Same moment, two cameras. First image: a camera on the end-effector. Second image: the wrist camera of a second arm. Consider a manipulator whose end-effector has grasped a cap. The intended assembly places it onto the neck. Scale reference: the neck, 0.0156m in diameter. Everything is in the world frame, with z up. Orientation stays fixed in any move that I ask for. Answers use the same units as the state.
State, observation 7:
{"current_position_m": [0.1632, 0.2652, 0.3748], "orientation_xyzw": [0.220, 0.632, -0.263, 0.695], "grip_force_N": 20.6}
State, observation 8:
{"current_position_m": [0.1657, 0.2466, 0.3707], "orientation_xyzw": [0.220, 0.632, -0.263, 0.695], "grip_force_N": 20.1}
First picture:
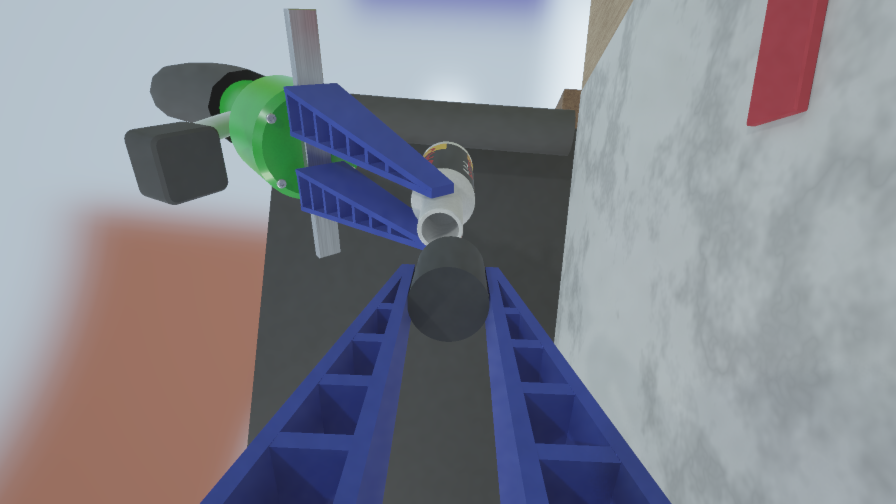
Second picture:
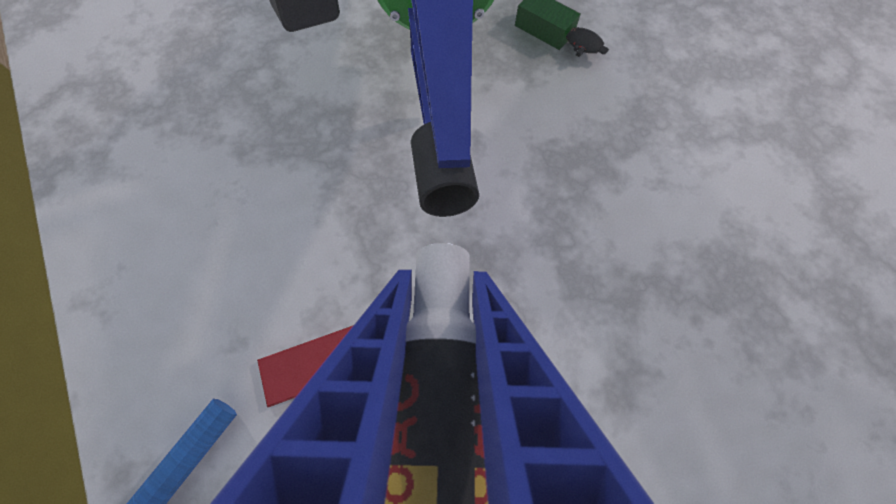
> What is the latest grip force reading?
20.1 N
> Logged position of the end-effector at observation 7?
[0.1632, 0.2652, 0.3748]
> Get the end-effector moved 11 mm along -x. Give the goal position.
[0.1547, 0.2466, 0.3707]
